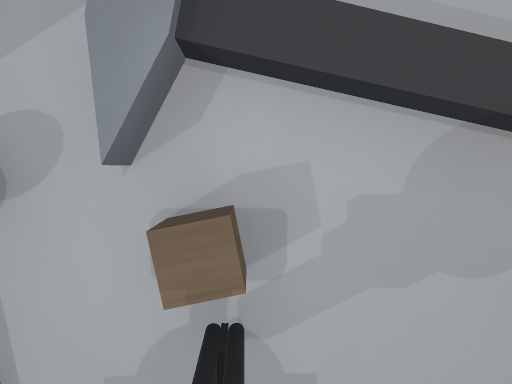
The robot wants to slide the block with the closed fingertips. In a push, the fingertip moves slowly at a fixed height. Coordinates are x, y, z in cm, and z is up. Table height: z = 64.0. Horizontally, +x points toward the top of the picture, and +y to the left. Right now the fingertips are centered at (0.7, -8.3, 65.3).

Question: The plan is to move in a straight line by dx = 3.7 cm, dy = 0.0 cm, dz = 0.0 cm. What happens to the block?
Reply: It slides, and turns counterclockwise by about 15° (seen from above).
